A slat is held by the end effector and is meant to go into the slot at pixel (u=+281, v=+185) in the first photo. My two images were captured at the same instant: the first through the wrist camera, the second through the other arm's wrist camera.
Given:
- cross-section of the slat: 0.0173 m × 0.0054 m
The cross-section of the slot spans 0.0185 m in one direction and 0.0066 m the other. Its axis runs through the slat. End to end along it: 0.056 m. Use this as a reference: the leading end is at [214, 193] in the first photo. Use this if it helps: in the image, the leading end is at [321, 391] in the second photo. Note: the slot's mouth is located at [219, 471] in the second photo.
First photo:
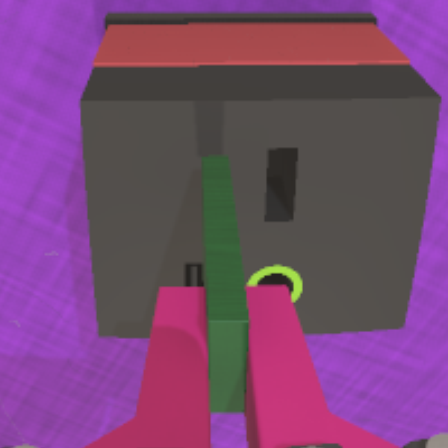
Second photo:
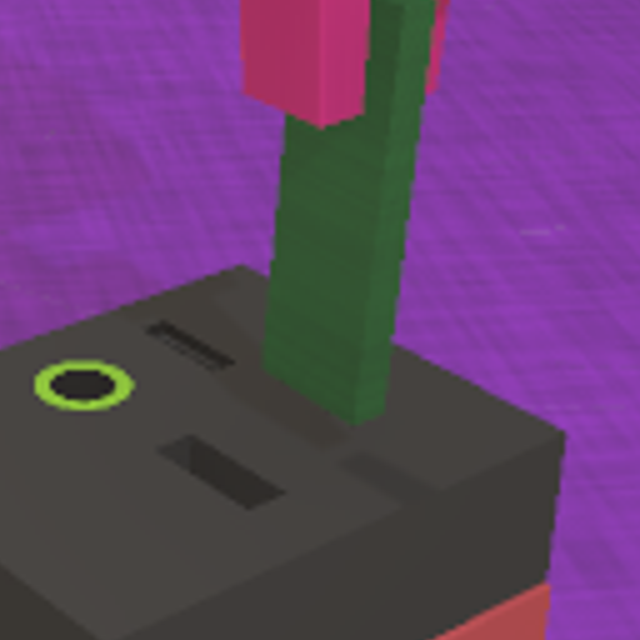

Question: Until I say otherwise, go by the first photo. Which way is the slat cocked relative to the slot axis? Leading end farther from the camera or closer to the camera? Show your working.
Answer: Leading end at [214, 193]
50 mm back along its center line: [225, 342]
If it were straight, that would be at [226, 354]
The difference has a component of 11.6 px closer to the camera
At about 5.01 px/mm, that's 11.6 / 5.01 = 2.3 mm
Its rear end leans asin(2.3 / 50) = 3° that way, so its leading end points farther from the camera
Answer: farther
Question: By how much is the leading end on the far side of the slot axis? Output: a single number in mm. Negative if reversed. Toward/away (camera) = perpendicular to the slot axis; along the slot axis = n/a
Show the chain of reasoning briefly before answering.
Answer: The first photo: leading end at [214, 193], slot at [281, 185]
The second photo: leading end at [321, 391], slot at [219, 471]
Let g be the gap along the axis, d the offset away from the first photo's camera, and s the offset to the right in the first photo
s ≈ -14.3 mm
In the first photo it looks -1.9 mm out along the axis: 0.49 g + 0.87 d + 0.08 s = -1.9
In the second photo it looks 10.9 mm out along the axis: 0.85 g + 0.32 d - 0.42 s = 10.9
Solving: g = 7.7 mm, d = -5.2 mm
Answer: -5.2
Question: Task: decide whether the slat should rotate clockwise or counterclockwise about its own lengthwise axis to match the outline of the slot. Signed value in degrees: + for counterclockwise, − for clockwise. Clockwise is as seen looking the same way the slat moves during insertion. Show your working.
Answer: Across its leading end, its midline runs from [201, 193] to [227, 193]
Matched to the slot, that would run from [201, 193] to [227, 193]
So it's rolled about 0°
Answer: 0
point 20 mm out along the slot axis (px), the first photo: [293, 233]
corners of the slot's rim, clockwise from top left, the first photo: [267, 148], [298, 147], [293, 221], [264, 221]
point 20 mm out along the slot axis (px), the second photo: [225, 333]
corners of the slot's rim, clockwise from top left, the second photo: [153, 449], [191, 434], [287, 493], [248, 510]
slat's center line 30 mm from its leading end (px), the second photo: [344, 183]
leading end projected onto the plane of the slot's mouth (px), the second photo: [317, 443]
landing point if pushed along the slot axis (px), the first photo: [213, 176]
